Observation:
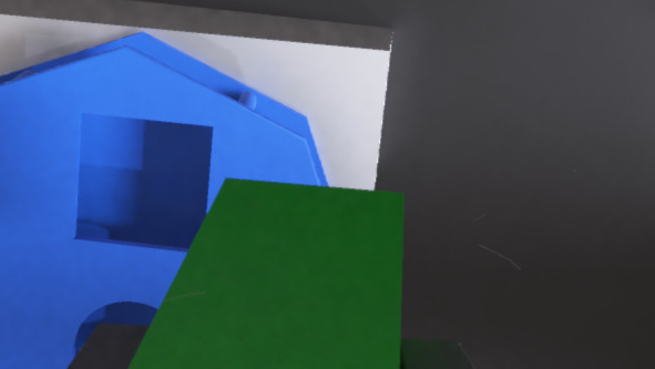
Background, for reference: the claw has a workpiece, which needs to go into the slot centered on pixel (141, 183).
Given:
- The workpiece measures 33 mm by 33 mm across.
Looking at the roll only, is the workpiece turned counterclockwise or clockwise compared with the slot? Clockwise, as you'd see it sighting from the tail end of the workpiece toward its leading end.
Counterclockwise
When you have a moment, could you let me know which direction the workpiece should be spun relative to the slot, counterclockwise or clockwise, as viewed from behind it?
Clockwise
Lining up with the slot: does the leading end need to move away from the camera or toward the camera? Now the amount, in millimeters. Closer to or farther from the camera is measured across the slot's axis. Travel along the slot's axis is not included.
Away, 22 mm
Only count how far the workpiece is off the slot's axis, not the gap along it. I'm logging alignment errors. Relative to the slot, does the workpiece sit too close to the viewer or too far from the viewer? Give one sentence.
It sits too close to the viewer.
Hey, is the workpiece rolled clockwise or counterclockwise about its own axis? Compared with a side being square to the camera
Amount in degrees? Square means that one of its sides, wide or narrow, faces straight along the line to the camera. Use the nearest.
Counterclockwise, 10°
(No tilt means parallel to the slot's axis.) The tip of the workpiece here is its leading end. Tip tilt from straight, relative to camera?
5° toward the camera.
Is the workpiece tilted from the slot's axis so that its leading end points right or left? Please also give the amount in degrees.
Right, 4°
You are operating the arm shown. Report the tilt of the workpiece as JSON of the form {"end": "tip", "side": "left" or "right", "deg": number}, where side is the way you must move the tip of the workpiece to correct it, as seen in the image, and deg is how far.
{"end": "tip", "side": "left", "deg": 4}
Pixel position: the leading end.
[310, 265]
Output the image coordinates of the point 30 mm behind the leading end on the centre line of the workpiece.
[290, 354]
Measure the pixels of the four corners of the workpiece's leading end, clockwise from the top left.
[226, 176], [404, 192], [394, 352], [224, 332]
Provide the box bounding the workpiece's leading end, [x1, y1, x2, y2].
[224, 176, 404, 352]
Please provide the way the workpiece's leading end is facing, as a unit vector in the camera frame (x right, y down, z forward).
[0.20, -0.25, 0.95]
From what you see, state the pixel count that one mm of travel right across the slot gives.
3.7
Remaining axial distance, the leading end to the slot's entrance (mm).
67 mm
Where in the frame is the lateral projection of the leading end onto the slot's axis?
[76, 296]
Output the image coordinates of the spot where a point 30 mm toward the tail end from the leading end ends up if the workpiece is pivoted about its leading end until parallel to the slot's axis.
[308, 344]
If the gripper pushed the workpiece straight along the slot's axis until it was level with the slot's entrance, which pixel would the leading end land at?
[313, 157]
